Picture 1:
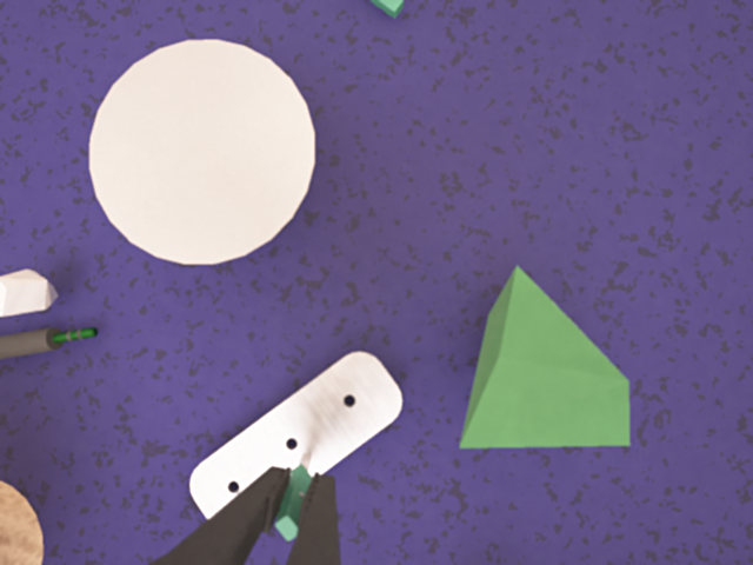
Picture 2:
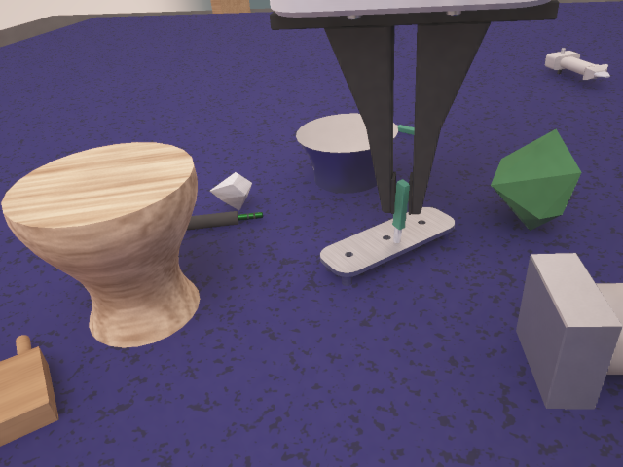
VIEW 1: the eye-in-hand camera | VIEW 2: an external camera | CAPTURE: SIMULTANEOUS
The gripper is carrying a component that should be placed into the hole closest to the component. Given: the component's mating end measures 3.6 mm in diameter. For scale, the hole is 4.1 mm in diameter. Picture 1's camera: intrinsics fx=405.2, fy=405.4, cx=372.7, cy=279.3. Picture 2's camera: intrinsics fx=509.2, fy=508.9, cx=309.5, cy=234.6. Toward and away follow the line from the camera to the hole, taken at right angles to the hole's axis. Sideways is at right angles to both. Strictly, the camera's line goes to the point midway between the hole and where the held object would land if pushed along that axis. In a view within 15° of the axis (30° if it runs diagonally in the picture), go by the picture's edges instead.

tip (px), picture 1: (305, 458)
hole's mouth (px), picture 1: (291, 444)
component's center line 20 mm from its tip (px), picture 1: (296, 496)
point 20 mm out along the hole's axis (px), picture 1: (273, 471)
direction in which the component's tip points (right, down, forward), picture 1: [-0.04, -0.05, 1.00]
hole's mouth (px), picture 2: (386, 237)
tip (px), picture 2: (396, 241)
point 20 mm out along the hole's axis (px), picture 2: (386, 201)
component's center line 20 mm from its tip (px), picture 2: (400, 206)
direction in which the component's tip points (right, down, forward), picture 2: [0.02, 0.78, 0.63]
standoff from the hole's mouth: 0.6 mm
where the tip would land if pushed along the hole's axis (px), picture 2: (396, 242)
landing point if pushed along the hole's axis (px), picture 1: (306, 457)
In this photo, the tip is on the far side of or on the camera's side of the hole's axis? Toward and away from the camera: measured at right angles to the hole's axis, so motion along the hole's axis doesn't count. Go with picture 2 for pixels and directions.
camera's side
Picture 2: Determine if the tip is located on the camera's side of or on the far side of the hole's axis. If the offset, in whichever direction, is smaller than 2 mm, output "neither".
camera's side
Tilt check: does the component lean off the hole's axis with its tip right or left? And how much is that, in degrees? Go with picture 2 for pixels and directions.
4 degrees left
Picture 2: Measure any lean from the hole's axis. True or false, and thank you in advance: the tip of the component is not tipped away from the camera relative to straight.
False
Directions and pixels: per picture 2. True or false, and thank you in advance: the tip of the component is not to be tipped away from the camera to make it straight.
True
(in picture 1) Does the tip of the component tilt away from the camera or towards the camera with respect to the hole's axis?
towards
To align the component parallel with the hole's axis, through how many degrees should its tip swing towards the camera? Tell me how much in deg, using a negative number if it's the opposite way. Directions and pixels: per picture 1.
-3
